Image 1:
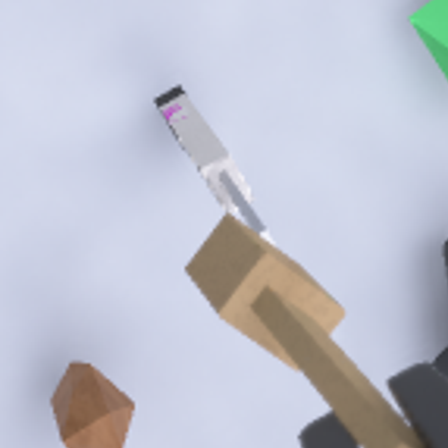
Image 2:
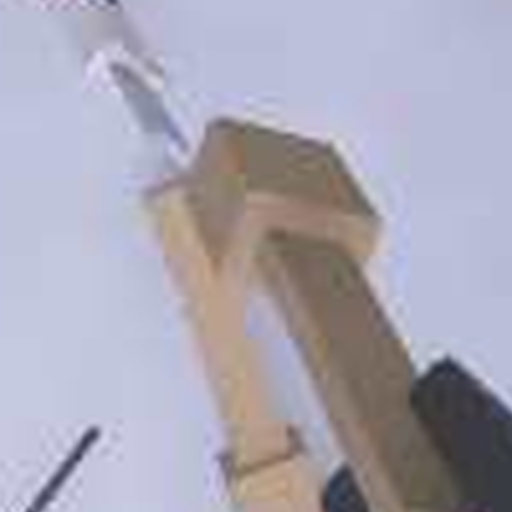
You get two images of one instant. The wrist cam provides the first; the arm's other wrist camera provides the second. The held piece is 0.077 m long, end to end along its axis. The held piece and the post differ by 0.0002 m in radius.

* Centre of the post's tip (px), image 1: [270, 247]
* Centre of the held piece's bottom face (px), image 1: [243, 268]
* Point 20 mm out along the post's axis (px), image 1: [301, 293]
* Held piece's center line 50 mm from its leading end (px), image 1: [345, 387]
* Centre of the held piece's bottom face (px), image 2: [258, 172]
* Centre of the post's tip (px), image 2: [173, 149]
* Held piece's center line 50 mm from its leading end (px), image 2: [366, 380]
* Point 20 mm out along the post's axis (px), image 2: [206, 204]
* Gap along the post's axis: 13.0 mm
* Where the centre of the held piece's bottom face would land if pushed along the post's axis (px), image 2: [234, 138]
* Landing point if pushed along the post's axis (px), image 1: [226, 239]

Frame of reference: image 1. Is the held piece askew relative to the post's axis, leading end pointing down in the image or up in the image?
Down

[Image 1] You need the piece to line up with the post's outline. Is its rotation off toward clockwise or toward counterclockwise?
It's off toward counterclockwise.

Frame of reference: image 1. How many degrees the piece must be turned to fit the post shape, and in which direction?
23° clockwise

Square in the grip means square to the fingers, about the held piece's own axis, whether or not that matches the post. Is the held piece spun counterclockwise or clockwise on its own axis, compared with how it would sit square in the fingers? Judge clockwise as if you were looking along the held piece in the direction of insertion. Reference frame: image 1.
Counterclockwise

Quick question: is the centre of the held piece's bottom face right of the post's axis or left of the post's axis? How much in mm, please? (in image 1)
Left, 7.8 mm
